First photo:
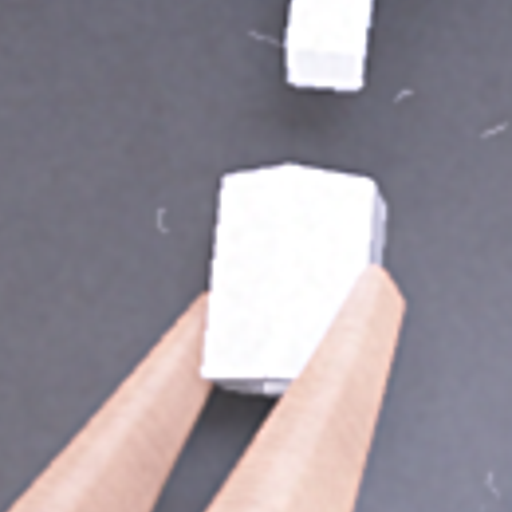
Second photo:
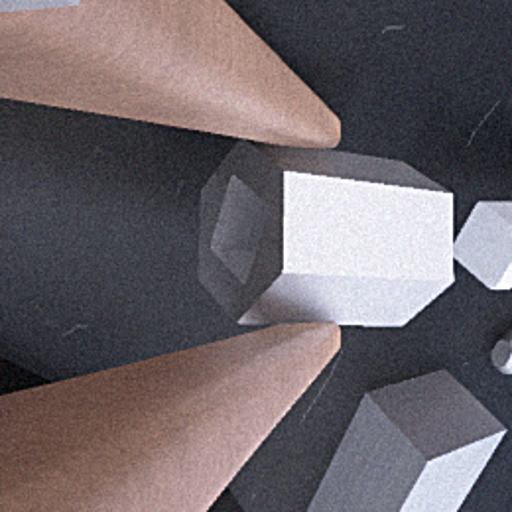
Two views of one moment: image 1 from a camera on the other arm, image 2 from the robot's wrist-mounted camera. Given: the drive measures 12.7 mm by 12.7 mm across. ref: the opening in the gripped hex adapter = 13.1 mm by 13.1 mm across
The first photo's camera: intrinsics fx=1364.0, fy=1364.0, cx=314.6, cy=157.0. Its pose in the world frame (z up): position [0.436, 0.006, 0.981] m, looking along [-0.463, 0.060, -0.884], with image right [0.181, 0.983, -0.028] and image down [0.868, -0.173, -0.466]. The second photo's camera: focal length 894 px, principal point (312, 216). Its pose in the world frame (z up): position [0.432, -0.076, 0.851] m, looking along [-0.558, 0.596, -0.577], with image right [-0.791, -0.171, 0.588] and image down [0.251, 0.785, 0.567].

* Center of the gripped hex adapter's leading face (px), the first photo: (307, 190)
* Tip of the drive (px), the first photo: (323, 68)
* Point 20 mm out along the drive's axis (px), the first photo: (309, 167)
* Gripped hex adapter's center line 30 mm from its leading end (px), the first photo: (290, 366)
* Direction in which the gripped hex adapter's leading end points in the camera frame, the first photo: [0.09, -0.95, 0.28]
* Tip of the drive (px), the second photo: (486, 245)
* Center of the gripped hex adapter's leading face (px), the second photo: (403, 242)
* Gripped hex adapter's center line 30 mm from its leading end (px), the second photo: (258, 230)
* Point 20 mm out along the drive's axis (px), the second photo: (422, 248)
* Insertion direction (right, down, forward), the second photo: [0.70, 0.00, 0.71]
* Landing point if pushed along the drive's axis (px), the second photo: (479, 240)
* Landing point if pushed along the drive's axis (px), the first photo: (324, 73)

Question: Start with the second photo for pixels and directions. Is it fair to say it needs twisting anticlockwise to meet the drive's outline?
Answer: No

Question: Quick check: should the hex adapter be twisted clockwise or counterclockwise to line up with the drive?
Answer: clockwise

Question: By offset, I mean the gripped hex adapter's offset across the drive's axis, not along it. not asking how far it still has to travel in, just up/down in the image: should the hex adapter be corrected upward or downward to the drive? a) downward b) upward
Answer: a

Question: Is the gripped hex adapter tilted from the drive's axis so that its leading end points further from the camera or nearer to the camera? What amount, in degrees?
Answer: Nearer, 10°

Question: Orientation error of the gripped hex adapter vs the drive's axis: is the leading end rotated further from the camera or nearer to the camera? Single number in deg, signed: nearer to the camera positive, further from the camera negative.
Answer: 10

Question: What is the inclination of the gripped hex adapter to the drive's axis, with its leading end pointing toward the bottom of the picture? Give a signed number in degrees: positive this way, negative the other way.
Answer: 5

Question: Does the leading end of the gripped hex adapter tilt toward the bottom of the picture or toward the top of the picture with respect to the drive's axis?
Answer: Down

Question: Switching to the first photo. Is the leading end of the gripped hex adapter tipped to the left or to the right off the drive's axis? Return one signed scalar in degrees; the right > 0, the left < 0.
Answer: -3

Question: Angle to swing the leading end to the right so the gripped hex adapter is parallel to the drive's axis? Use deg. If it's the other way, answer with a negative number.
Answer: 3
